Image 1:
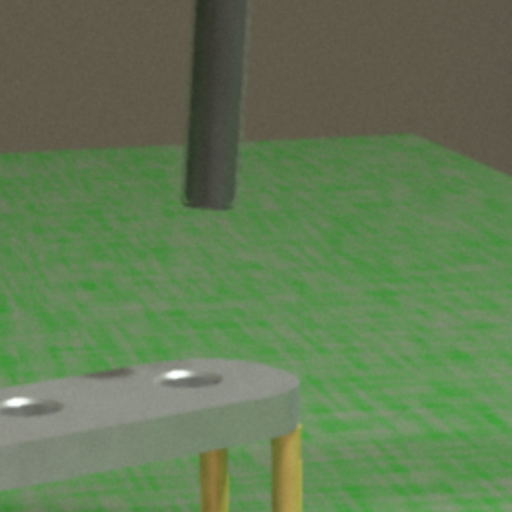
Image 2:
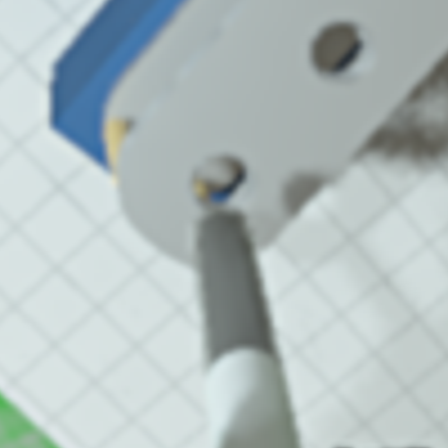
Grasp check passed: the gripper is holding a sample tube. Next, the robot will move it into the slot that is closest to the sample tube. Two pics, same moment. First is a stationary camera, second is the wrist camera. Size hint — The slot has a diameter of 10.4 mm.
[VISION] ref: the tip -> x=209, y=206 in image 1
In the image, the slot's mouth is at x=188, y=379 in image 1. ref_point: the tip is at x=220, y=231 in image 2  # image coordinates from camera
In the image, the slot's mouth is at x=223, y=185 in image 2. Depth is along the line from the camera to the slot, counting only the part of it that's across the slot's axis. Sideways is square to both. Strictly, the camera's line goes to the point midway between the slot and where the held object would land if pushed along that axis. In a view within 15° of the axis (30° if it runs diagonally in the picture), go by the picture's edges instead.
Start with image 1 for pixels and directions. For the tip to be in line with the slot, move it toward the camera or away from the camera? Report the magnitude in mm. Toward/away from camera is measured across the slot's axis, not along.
Away, 2.4 mm
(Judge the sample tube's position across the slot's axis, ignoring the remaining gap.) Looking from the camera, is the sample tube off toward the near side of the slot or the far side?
Near side
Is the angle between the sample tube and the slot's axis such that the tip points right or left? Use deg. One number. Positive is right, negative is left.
-4.2
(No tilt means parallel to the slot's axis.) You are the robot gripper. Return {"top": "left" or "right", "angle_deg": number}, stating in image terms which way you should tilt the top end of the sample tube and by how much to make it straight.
{"top": "left", "angle_deg": 4.2}
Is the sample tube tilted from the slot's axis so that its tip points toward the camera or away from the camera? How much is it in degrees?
Toward, 2.1°
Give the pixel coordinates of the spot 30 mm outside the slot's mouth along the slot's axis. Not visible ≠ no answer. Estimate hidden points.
x=185, y=202
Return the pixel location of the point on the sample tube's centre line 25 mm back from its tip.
x=218, y=52
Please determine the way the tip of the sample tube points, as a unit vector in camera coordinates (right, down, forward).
[-0.04, 0.98, 0.20]
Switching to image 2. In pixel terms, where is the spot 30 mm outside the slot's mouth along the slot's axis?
x=248, y=239
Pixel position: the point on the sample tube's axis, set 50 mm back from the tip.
x=246, y=383
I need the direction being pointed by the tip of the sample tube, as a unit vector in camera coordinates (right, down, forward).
[-0.03, -0.54, 0.84]
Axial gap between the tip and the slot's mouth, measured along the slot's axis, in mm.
29.7 mm
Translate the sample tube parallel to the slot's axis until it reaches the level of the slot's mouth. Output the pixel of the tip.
x=199, y=179
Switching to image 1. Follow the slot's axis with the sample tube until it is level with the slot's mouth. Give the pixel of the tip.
x=211, y=382
